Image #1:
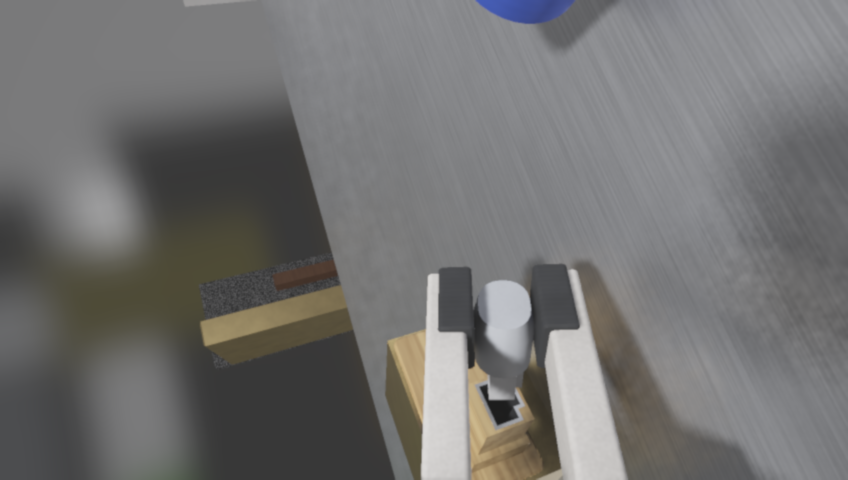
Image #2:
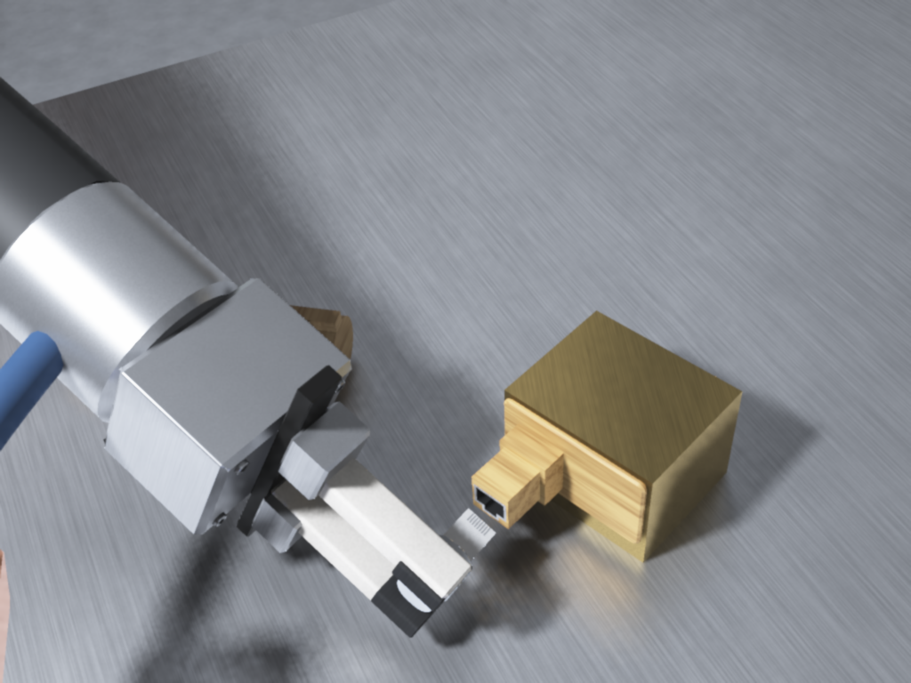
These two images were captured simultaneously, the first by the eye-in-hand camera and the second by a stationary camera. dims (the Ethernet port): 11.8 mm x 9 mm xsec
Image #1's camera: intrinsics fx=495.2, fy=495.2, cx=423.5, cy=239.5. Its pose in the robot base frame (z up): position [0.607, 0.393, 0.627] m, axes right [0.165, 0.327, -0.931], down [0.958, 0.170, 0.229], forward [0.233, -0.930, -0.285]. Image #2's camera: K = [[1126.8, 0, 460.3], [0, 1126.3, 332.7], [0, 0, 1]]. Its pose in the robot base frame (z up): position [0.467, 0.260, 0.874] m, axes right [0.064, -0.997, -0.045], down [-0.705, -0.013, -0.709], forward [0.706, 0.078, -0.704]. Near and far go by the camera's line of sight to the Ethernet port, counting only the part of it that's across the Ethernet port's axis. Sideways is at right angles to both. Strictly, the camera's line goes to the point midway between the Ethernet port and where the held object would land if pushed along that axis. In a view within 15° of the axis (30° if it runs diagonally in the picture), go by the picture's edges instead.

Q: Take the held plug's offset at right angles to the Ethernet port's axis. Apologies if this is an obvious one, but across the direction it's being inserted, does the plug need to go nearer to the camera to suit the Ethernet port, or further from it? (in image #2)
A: further
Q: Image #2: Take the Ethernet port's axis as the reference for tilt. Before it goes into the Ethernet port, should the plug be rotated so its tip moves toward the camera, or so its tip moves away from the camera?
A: It should be rotated so its tip moves toward the camera.
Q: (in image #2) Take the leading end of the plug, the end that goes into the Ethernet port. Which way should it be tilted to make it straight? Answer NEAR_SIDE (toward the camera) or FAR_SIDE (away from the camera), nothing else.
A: NEAR_SIDE
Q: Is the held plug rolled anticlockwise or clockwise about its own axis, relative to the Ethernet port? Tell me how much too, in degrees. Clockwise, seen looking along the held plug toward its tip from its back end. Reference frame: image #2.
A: 23° clockwise
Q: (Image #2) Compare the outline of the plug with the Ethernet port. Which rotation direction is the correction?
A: Counterclockwise
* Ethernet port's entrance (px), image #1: [498, 402]
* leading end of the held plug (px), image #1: [500, 379]
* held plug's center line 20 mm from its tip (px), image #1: [502, 338]
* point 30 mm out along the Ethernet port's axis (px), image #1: [523, 352]
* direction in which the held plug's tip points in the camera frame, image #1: [0.08, 0.70, 0.71]
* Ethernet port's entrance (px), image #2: [490, 503]
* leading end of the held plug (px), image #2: [478, 524]
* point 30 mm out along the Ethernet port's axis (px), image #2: [426, 562]
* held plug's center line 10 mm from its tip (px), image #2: [460, 544]
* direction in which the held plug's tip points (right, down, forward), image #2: [0.57, -0.51, 0.64]
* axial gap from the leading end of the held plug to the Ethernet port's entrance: 8.6 mm
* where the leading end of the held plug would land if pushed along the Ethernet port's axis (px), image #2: [496, 507]
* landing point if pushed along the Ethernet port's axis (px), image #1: [494, 392]
